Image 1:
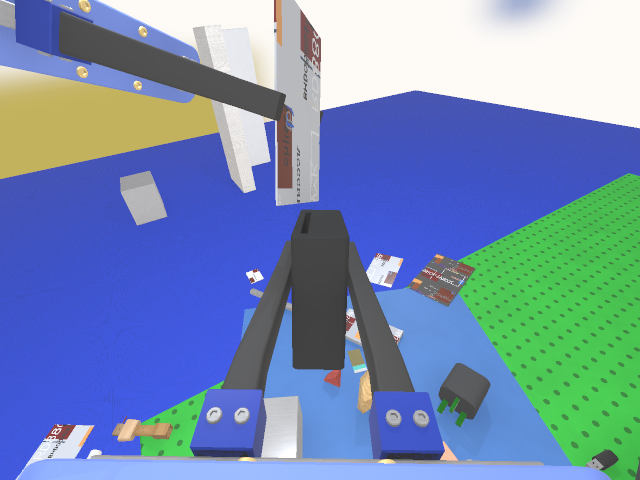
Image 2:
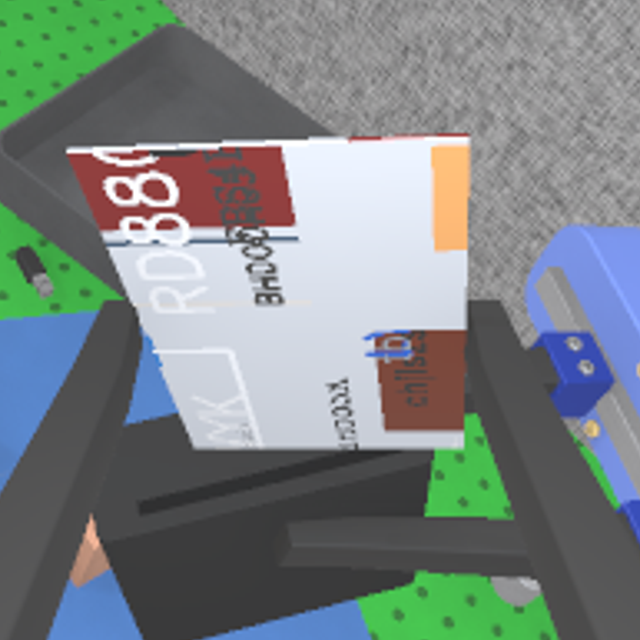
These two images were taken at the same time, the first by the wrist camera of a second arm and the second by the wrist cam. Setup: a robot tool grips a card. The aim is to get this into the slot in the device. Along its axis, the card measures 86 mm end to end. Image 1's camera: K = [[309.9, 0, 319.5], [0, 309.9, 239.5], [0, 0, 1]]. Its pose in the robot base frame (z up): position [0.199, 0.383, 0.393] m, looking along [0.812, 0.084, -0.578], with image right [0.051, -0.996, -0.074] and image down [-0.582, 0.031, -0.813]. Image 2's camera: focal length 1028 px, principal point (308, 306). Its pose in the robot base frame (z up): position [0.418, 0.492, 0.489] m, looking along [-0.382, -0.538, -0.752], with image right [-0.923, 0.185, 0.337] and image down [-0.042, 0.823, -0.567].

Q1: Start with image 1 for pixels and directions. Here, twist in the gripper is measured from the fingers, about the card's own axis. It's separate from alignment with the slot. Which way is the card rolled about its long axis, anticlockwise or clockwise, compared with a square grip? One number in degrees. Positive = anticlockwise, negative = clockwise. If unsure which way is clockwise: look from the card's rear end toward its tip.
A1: -4
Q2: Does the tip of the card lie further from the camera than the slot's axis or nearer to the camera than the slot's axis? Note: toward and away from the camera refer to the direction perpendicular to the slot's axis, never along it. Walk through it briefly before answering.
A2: Image 1: tip at (300, 203), slot at (306, 221)
Image 2: tip at (327, 446), slot at (272, 475)
Let g be the gap along the axis, d the offset away from image 1's camera, and s the offset to the right in image 1
s ≈ -3.1 mm
In image 1 it looks 8.9 mm out along the axis: 0.98 g + 0.2 d = 8.9
In image 2 it looks 11.5 mm across the axis (right is positive): -0.98 d - 0.19 s = 11.5
Solving: g = 11.4 mm, d = -11.1 mm
Answer: nearer
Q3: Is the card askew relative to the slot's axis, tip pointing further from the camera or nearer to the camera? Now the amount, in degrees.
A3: nearer, 5°
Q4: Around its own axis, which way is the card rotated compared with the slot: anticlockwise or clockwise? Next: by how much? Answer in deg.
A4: clockwise, 18°
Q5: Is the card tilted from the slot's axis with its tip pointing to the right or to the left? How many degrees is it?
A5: 0°
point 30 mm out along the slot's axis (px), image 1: (307, 164)
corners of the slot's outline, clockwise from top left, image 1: (306, 212), (311, 212), (307, 233), (300, 233)
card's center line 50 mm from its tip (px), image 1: (301, 96)
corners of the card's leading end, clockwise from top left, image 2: (202, 444), (456, 444), (456, 448), (201, 448)
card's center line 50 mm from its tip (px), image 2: (296, 300)
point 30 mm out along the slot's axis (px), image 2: (264, 399)
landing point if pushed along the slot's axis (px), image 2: (327, 473)
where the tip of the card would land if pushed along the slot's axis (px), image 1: (300, 225)
